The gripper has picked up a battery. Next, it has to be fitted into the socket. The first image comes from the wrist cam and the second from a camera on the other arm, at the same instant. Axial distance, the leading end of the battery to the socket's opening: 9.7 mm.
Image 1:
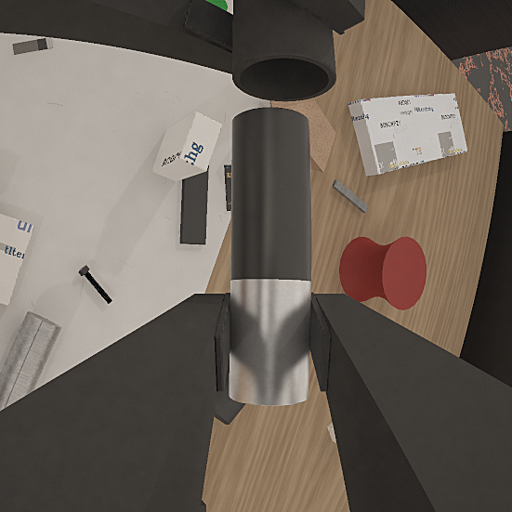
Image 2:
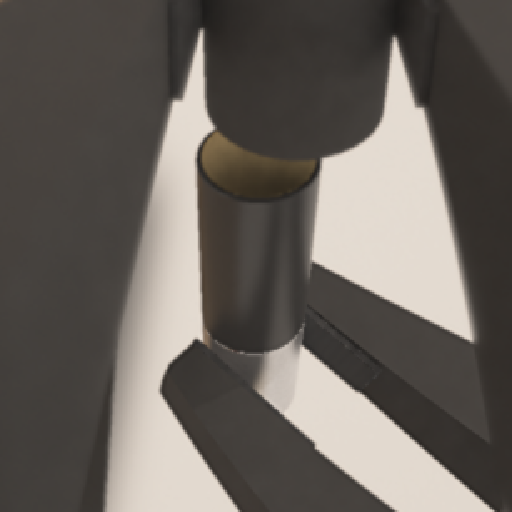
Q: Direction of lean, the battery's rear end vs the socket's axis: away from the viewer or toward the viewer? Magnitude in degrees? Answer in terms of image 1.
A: away, 0.9°
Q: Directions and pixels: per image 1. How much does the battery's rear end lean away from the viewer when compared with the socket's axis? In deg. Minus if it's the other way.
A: 0.9
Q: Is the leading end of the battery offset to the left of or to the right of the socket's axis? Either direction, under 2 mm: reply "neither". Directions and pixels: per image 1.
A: left
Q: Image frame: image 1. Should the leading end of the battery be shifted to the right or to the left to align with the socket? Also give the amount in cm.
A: right, 0.34 cm
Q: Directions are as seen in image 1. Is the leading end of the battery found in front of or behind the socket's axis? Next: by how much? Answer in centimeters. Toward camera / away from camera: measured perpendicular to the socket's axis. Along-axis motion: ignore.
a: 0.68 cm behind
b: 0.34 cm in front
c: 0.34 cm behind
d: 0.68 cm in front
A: c
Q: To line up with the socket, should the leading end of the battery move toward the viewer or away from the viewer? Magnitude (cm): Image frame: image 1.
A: toward, 0.34 cm
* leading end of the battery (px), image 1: (270, 121)
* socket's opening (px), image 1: (284, 80)
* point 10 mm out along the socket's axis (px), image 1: (285, 117)
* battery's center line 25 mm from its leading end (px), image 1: (271, 222)
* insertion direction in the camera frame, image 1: [0.02, -1.00, -0.06]
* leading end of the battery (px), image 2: (258, 155)
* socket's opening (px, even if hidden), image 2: (294, 102)
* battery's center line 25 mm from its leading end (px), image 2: (255, 265)
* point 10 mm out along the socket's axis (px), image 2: (292, 156)
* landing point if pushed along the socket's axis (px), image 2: (259, 103)
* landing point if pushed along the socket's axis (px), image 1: (270, 86)
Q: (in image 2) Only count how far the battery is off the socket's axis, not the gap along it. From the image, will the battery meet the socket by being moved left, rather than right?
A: No
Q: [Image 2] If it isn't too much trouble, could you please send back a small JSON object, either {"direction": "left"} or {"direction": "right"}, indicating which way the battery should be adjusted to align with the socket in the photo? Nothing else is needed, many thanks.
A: {"direction": "right"}
